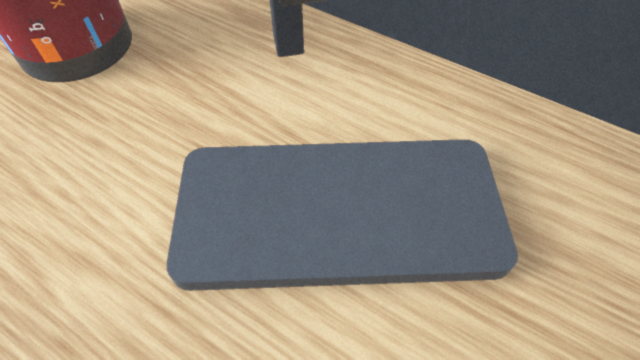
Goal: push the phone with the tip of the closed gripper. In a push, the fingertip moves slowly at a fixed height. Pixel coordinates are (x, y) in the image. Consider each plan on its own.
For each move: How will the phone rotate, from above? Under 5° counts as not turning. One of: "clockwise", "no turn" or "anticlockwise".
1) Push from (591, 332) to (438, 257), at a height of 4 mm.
anticlockwise
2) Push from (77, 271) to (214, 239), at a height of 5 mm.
no turn
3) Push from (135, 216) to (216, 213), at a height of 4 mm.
no turn
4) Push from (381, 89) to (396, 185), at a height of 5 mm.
clockwise
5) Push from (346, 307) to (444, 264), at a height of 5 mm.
anticlockwise
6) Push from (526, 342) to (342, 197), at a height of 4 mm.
anticlockwise
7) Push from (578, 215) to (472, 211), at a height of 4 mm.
no turn
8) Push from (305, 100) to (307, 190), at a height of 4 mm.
anticlockwise
